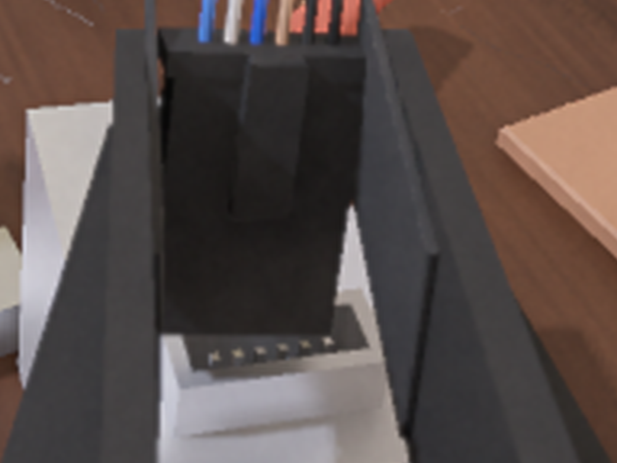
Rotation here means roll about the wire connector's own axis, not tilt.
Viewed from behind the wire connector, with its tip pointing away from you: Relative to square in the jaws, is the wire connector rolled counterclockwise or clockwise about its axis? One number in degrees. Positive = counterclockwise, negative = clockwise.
+7.9
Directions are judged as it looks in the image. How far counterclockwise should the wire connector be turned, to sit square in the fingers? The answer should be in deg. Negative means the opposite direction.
-7.9
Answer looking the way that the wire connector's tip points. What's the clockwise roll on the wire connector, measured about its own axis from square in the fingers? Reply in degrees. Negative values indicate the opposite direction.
-7.9
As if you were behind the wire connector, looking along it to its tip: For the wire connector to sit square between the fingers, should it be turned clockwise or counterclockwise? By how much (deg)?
7.9° clockwise
